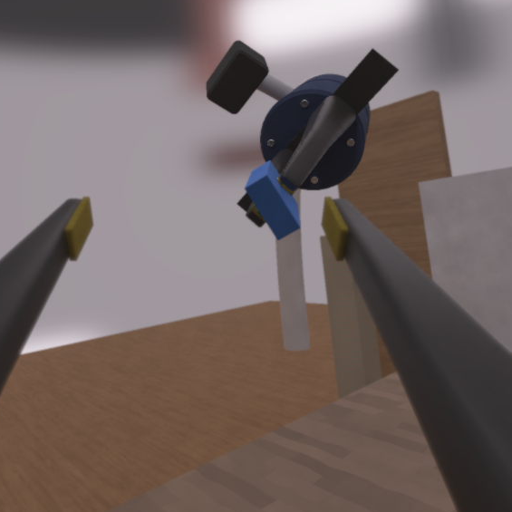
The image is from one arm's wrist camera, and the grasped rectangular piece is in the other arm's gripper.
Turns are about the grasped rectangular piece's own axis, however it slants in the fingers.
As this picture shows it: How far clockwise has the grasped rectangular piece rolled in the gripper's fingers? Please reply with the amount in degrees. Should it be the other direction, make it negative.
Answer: 19
